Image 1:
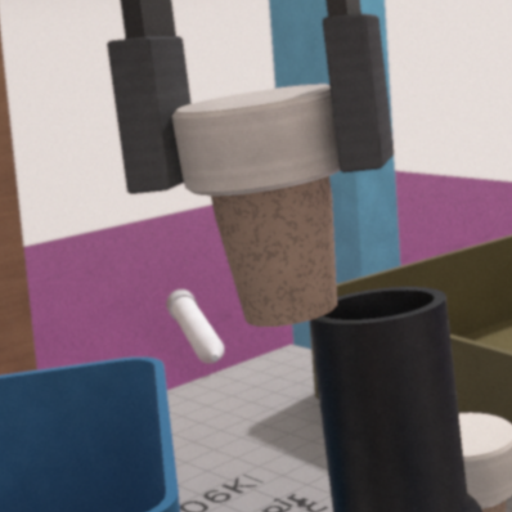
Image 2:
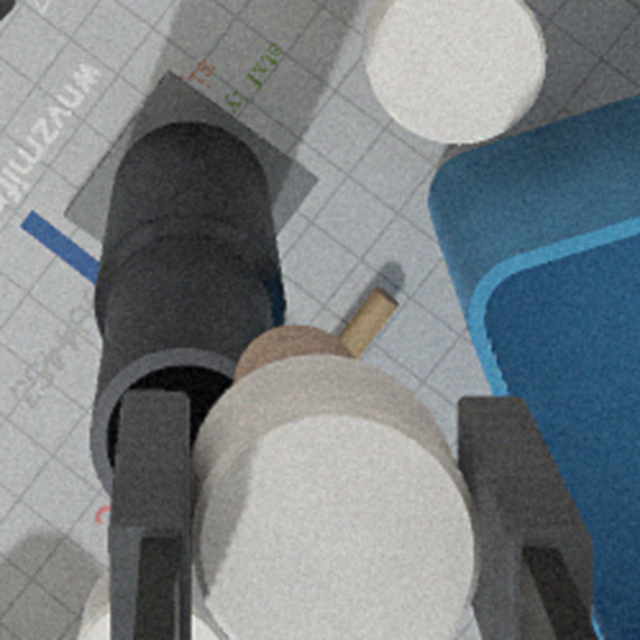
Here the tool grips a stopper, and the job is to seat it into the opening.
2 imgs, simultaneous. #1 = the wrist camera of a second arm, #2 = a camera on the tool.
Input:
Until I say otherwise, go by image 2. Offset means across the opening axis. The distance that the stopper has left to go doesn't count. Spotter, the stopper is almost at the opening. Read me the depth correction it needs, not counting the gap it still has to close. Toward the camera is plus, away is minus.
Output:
-8.9 mm

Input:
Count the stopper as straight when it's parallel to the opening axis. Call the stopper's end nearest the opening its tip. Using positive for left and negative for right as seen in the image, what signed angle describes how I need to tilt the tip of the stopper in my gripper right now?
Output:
-1.7°

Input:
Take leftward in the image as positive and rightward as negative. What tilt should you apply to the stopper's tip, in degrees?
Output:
-1.7°

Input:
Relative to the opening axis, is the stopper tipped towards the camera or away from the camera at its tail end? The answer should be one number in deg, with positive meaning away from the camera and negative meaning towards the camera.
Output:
-3.7

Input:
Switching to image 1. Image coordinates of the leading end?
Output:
[291, 310]

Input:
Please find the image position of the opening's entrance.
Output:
[377, 304]

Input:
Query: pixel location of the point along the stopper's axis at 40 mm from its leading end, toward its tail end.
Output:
[257, 108]

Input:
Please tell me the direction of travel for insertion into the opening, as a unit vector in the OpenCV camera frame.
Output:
[0.11, 0.99, 0.09]

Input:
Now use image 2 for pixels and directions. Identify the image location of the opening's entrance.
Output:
[187, 443]

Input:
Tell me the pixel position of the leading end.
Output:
[298, 388]

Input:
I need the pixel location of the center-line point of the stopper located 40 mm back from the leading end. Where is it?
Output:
[334, 539]

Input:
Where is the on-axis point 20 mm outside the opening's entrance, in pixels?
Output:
[186, 524]

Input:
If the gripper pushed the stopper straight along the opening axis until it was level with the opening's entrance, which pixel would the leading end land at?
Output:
[296, 379]

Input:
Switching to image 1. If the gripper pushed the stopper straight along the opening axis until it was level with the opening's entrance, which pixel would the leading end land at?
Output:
[293, 324]
